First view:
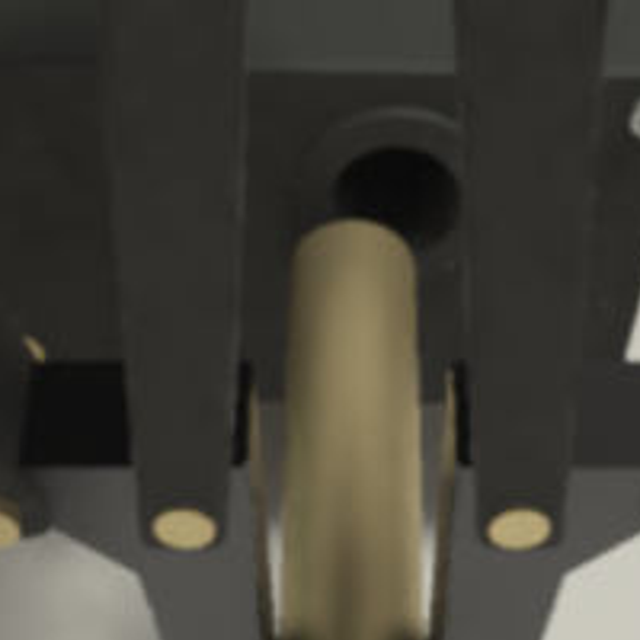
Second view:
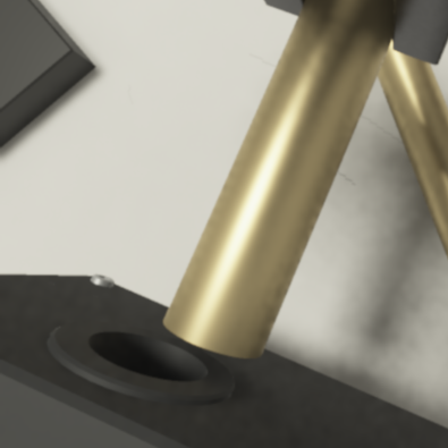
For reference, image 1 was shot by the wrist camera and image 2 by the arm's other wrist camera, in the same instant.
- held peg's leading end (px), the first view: (351, 272)
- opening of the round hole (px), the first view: (395, 204)
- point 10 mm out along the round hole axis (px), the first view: (396, 262)
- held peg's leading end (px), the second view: (214, 336)
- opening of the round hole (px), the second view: (150, 355)
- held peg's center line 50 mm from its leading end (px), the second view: (335, 52)
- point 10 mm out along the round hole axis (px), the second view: (180, 288)
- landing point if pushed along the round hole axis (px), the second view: (203, 361)
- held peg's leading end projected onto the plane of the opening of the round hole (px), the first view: (351, 251)

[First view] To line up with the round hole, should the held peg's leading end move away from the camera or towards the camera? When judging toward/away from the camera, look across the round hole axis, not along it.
towards

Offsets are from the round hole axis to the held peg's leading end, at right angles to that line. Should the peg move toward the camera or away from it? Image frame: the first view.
toward
